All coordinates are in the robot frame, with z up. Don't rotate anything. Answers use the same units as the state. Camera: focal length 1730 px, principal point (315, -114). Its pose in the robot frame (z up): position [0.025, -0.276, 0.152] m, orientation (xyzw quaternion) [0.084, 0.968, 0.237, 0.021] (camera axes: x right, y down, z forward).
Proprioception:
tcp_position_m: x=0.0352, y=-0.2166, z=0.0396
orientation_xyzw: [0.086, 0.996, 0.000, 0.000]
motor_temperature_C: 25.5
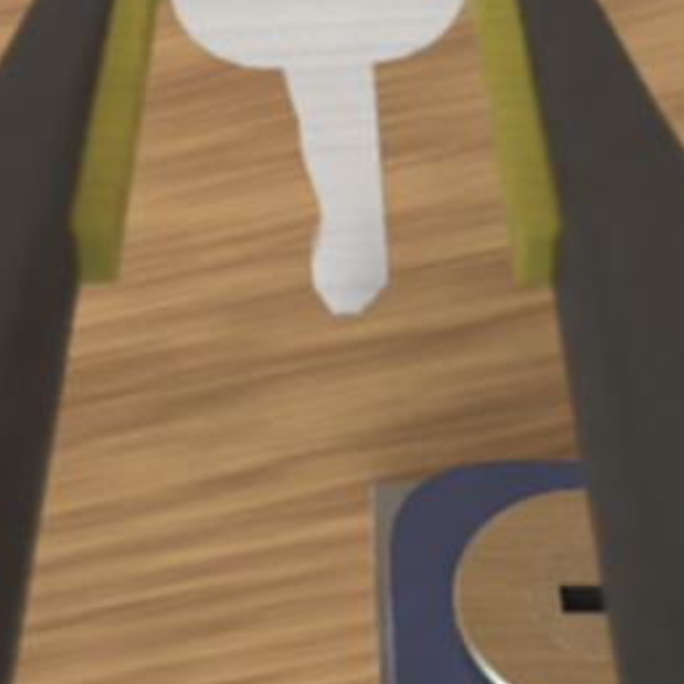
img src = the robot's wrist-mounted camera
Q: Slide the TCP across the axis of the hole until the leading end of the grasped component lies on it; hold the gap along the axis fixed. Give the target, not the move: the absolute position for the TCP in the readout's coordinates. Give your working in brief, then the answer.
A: Now at x=0.0352, y=-0.2166, z=0.0396
Move by x=-0.0231, y=0.0040, z=-0.0006
x: 0.0352 - 0.0231 = 0.0121
y: -0.2166 + 0.0040 = -0.2126
z: 0.0396 - 0.0006 = 0.0390
Answer: x=0.0121, y=-0.2126, z=0.0390
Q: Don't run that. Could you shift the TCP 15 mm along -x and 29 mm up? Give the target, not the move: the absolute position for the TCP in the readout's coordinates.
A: x=0.0202, y=-0.2166, z=0.0686
